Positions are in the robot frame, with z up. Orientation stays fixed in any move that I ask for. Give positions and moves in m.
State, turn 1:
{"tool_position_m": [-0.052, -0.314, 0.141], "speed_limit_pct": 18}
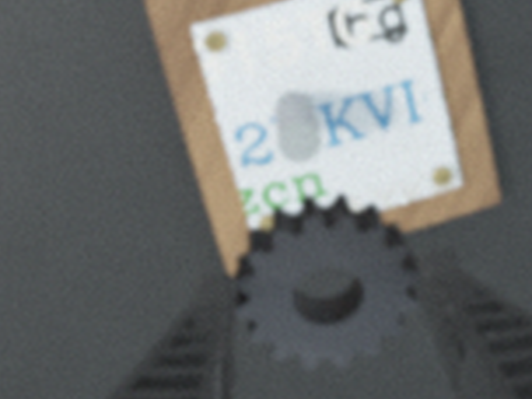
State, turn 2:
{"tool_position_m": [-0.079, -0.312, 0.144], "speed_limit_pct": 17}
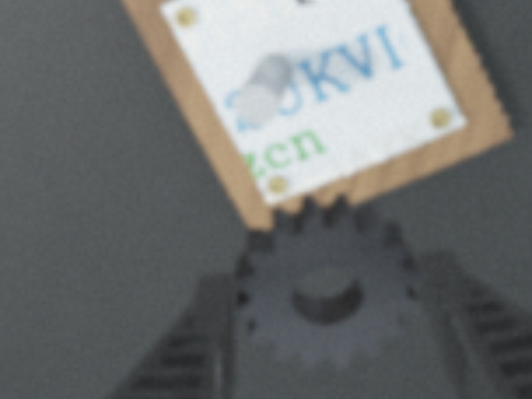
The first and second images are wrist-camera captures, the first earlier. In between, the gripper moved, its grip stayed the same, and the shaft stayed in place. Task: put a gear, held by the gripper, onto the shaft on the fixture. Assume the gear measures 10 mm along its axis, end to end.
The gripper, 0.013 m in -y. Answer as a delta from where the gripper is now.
[0.000, -0.013, 0.000]

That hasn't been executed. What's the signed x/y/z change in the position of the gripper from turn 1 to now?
[-0.027, 0.002, 0.003]
